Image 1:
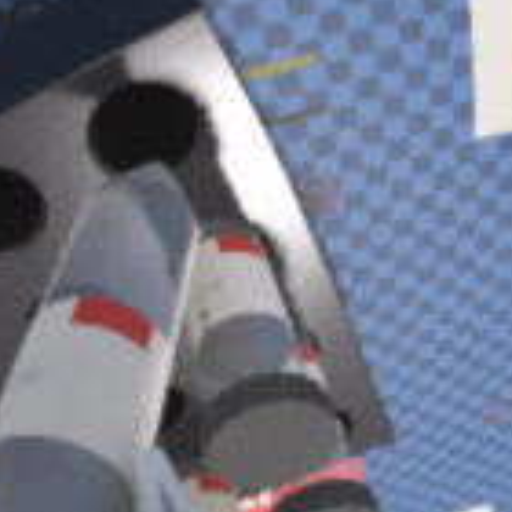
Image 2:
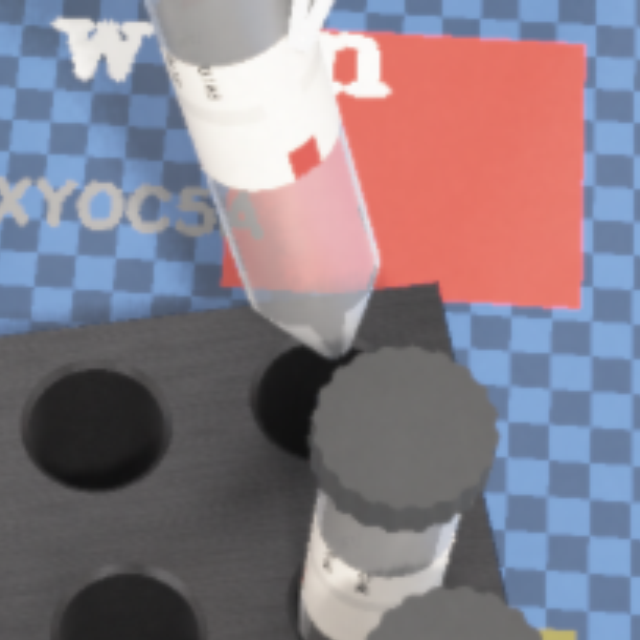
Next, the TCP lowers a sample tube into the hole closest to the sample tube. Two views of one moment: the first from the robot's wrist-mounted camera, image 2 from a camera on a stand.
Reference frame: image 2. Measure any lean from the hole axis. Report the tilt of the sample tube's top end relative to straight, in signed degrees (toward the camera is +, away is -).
-3.7°

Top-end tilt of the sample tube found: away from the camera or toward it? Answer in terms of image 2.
The top end is tilted 3.7° away from the camera.

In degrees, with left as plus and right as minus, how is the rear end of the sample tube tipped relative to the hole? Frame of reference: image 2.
+16.4°

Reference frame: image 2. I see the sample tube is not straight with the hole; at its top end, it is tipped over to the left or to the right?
It is tipped to the left.

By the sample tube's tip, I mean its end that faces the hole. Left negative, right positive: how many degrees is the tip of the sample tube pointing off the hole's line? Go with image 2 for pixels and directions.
16.4°
